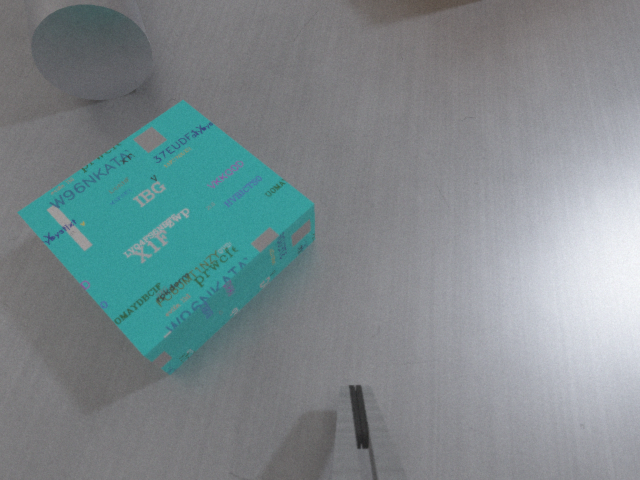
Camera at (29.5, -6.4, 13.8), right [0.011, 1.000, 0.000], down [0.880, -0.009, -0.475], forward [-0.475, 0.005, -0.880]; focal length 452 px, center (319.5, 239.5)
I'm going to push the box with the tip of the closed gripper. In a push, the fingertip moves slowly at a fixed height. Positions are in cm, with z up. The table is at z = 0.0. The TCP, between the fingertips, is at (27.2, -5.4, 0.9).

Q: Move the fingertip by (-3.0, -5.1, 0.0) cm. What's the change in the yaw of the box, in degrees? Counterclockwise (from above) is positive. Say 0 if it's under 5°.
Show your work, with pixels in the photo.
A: The push goes from (354, 391) to (182, 292).
In the photo, it goes mostly left.
The center of mass is at (177, 227).
The push's line passes below the center of mass.
Pushing left, below the center of mass, turns it clockwise.
Answer: -15
